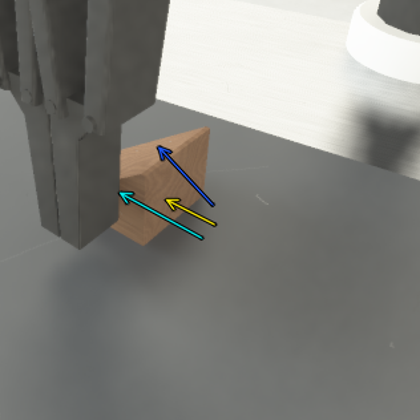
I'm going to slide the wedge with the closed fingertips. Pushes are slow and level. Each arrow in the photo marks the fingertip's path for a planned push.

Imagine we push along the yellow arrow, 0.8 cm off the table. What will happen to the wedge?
It slides along with almost no turn.

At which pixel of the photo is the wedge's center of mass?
(143, 180)

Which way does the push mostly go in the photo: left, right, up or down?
left
